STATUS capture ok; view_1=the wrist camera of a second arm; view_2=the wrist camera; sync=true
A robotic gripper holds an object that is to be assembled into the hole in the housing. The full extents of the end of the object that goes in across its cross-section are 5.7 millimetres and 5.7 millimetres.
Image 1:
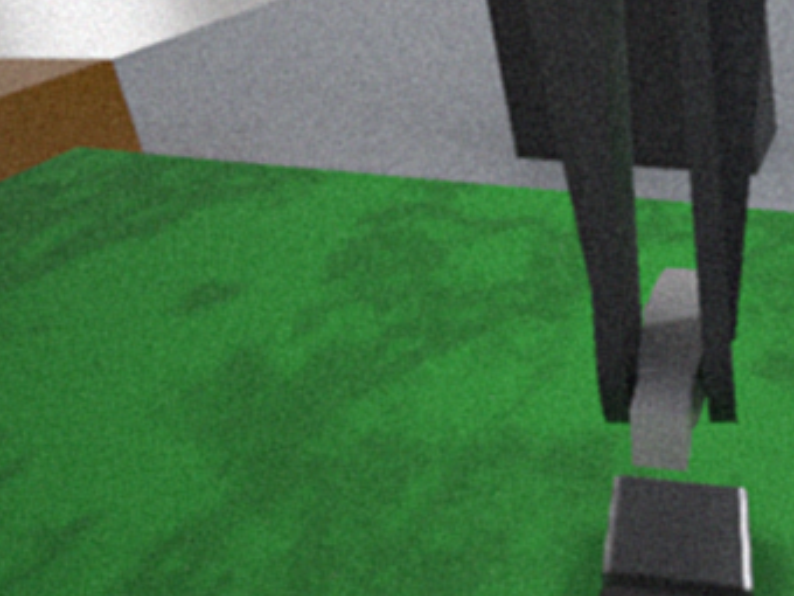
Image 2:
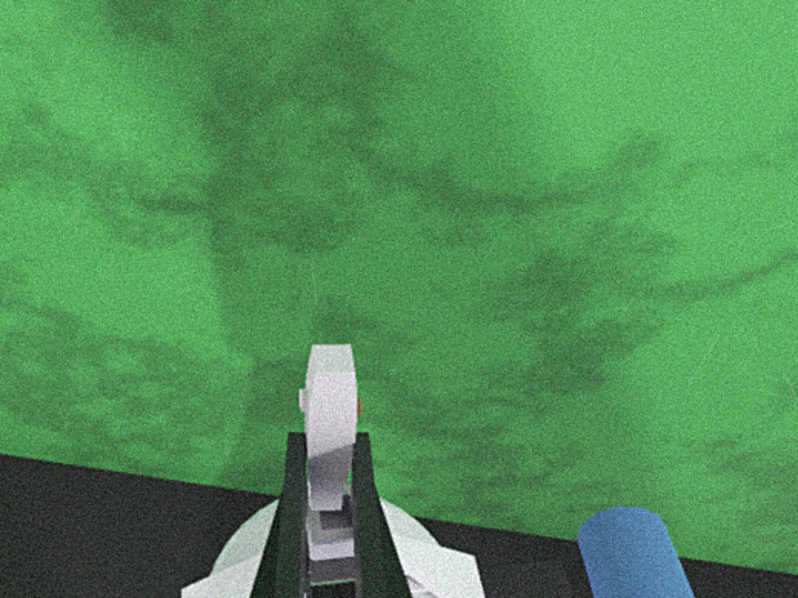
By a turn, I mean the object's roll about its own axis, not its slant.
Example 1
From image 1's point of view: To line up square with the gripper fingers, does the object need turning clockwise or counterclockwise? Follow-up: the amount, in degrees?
Counterclockwise, 4°
